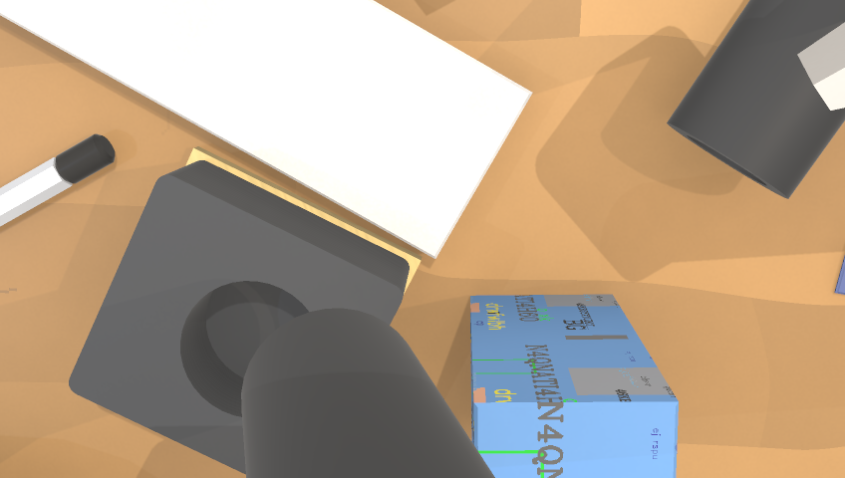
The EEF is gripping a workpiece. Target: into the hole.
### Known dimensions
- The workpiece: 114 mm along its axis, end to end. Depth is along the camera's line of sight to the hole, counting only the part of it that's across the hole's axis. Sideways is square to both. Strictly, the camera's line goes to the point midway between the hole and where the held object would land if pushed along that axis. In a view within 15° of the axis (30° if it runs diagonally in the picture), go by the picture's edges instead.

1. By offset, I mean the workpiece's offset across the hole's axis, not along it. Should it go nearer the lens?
No
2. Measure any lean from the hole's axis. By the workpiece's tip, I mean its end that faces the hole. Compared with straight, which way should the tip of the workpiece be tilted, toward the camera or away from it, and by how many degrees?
Toward the camera, 7°
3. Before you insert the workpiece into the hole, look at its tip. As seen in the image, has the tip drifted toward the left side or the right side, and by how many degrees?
The left side, 12 degrees
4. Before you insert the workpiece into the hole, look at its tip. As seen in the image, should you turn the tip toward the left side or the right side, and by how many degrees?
The right side, 12 degrees
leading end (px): (333, 395)
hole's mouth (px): (251, 350)
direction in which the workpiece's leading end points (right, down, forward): [-0.21, -0.19, 0.96]
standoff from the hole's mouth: 40 mm
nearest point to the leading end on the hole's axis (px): (198, 426)
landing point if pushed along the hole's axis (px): (359, 325)
